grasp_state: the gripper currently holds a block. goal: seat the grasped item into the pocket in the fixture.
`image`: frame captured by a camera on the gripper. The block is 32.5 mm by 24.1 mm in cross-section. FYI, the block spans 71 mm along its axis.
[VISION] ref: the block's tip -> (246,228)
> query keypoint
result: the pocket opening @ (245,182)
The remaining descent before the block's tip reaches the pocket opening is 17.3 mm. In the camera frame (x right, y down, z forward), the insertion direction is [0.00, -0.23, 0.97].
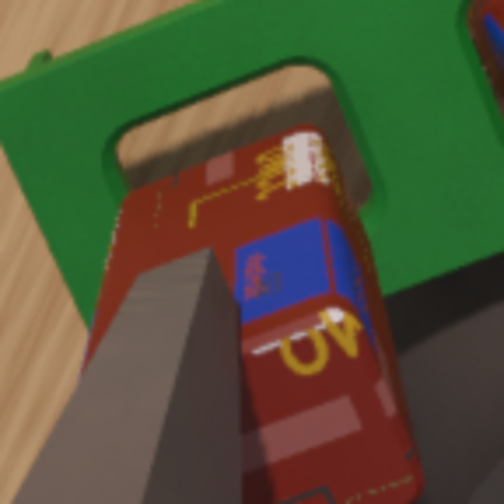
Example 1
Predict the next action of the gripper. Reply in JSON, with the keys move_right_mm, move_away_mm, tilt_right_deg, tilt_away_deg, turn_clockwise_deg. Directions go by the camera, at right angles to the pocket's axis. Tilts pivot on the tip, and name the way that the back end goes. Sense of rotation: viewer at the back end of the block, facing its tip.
{"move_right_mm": -0.3, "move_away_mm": -1.5, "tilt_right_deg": 0, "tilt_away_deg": 0, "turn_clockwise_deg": 0}

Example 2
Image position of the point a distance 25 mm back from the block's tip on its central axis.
(246,292)

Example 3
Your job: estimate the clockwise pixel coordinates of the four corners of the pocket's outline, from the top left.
(102,144), (319,58), (386,218), (173,301)

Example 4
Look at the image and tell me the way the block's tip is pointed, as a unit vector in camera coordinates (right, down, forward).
[0.00, -0.23, 0.97]

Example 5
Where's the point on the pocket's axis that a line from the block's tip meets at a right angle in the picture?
(244,218)

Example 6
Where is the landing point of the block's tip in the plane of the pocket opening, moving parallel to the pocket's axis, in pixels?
(246,191)
